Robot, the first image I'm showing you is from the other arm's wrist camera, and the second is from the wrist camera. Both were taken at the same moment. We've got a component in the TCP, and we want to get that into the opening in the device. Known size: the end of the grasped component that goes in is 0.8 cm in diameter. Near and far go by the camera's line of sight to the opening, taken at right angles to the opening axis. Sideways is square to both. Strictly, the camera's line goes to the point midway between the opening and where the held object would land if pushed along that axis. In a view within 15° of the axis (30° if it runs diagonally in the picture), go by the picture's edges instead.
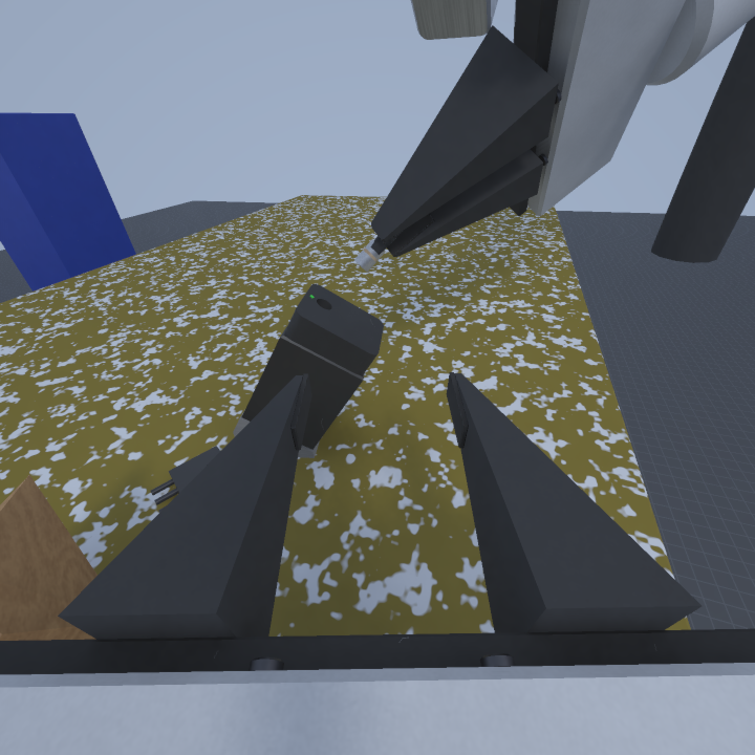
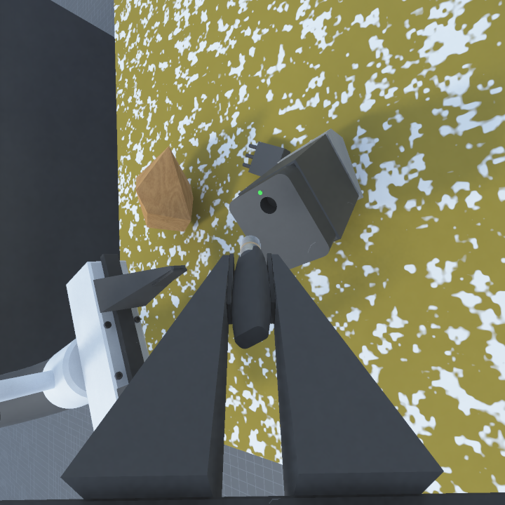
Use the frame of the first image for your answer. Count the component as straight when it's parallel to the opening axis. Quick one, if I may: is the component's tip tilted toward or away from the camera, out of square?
Toward

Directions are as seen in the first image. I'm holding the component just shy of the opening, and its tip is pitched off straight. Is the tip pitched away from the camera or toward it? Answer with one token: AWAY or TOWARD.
TOWARD

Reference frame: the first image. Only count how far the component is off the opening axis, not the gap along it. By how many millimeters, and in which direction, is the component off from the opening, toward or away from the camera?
1 mm toward the camera

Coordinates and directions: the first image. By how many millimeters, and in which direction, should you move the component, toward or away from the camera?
1 mm away from the camera

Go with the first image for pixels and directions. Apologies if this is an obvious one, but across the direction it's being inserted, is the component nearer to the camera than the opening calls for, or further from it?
nearer

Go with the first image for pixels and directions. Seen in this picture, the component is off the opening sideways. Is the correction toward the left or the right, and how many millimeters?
Toward the left, 6 mm

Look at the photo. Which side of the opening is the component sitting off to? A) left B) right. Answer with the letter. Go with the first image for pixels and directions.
B

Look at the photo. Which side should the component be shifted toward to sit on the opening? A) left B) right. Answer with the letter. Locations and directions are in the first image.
A

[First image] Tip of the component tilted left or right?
Left

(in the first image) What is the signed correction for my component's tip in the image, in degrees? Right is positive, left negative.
12°
